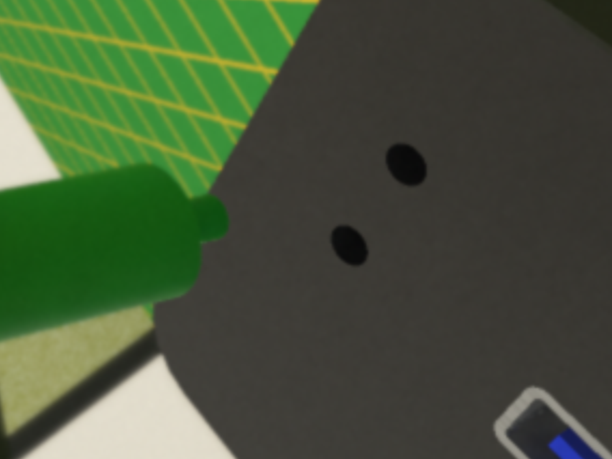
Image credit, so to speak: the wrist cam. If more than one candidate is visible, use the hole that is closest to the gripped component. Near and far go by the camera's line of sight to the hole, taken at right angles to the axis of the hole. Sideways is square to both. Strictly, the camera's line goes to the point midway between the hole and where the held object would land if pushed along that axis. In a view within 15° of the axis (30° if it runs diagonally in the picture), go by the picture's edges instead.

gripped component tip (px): [213, 215]
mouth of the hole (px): [406, 164]
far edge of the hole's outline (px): [389, 171]
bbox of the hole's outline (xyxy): [385, 143, 426, 186]
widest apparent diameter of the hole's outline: 48 px
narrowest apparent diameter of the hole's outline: 36 px
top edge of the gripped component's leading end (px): [205, 194]
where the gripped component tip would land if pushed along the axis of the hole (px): [379, 149]

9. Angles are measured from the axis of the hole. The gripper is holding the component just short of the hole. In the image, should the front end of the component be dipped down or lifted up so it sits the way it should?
up

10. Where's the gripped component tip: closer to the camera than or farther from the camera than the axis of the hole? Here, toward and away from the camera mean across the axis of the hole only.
farther

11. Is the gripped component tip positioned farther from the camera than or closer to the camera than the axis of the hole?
farther

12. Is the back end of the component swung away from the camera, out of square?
Yes

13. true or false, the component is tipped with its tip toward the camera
true
